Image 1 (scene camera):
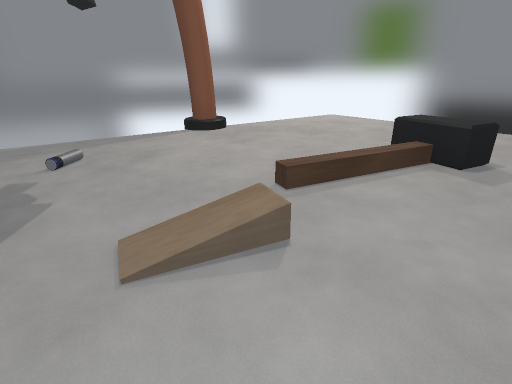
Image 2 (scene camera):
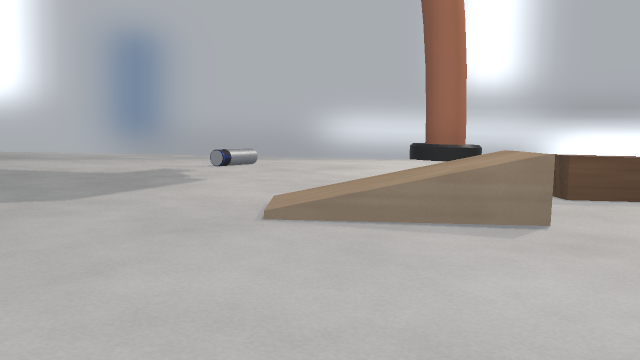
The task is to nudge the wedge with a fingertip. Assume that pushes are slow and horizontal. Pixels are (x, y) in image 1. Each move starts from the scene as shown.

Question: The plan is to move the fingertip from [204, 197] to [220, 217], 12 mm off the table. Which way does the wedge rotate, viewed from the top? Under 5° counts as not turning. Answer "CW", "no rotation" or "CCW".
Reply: no rotation

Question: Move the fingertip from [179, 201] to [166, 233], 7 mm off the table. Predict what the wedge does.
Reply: It slides, and turns counterclockwise by about 25° (seen from above).

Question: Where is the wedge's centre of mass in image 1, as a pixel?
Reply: [224, 225]

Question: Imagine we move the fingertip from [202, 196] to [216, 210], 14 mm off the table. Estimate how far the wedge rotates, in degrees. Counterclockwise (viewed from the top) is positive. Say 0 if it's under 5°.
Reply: 0

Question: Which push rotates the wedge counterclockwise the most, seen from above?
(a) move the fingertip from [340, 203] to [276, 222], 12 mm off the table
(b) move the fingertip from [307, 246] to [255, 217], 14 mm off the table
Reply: (b)

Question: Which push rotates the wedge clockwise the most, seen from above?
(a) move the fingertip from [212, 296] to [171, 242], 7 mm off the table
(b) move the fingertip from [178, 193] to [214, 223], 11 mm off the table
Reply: (a)

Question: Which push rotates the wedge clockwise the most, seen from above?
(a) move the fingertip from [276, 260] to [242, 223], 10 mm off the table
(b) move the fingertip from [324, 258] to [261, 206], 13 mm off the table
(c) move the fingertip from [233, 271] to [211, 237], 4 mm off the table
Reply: (c)
